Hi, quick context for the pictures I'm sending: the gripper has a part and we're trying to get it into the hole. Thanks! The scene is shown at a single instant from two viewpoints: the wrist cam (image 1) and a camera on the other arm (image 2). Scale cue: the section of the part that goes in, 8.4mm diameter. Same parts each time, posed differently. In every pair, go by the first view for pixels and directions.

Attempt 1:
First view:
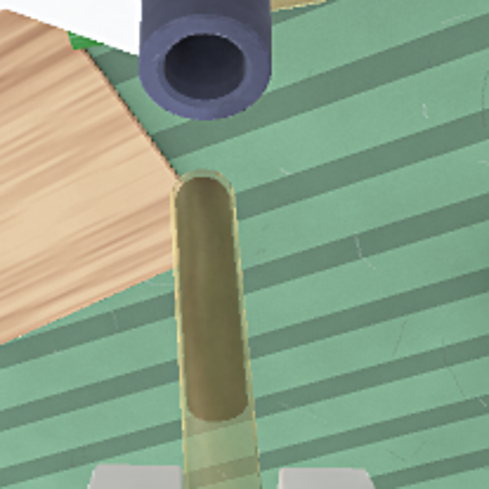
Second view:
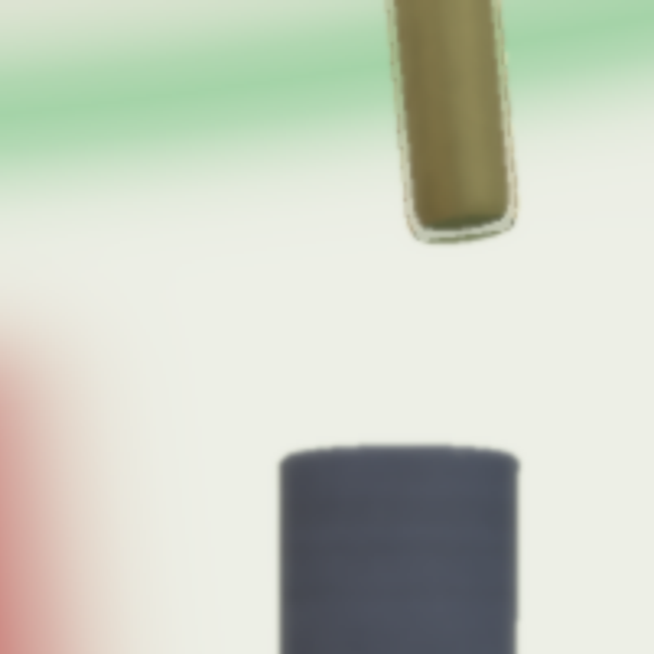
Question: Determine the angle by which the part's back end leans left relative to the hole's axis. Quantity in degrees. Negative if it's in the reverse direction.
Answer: -4

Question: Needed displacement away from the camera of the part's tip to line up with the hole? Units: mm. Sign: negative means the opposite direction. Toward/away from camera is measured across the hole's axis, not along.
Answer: -5
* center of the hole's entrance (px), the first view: (204, 71)
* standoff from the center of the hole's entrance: 17 mm

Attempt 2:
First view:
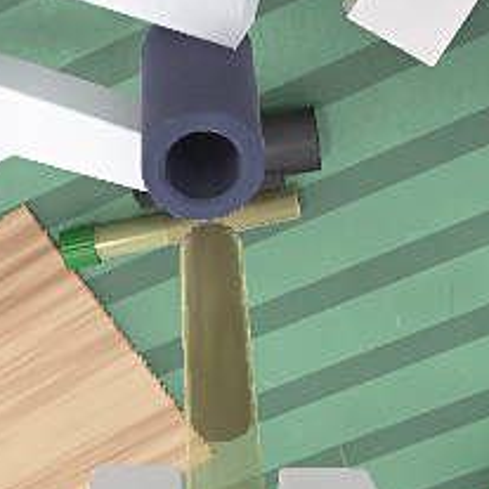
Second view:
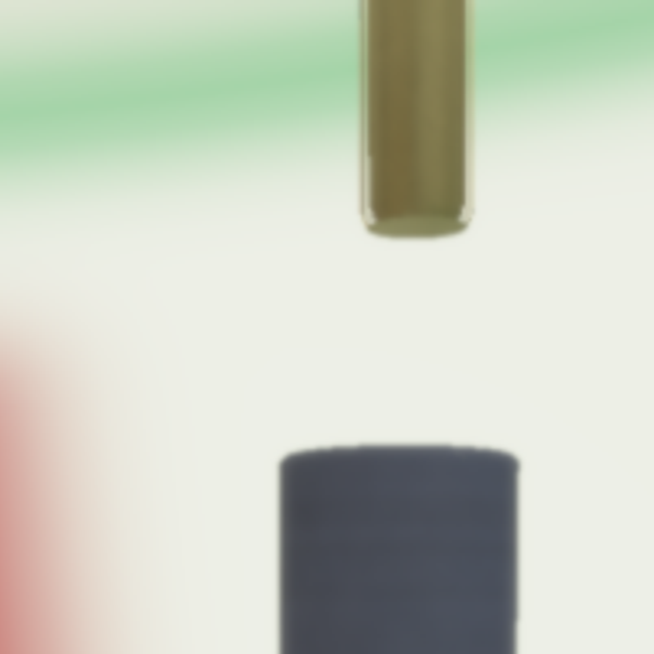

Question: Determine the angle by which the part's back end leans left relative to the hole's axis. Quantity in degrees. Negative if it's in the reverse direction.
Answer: 0

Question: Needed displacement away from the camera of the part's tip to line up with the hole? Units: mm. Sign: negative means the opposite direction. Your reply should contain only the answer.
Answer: -1
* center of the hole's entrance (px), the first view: (203, 168)
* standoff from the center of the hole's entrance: 17 mm
